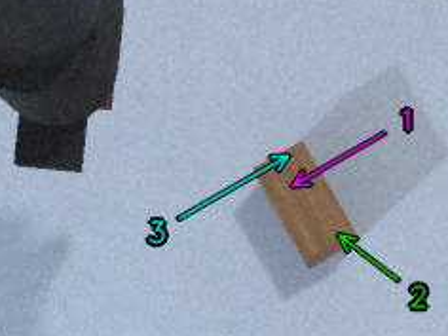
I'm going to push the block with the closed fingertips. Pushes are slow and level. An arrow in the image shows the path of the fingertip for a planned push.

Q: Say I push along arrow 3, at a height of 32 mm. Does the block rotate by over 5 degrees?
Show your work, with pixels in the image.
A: The push goes from (179, 218) to (287, 156).
In the image, it goes mostly right.
The center of mass is at (305, 206). Projected to the push's height, it's at (304, 201).
The push's line passes above the center of mass.
Pushing right, above the center of mass, turns it clockwise.
Answer: Yes.
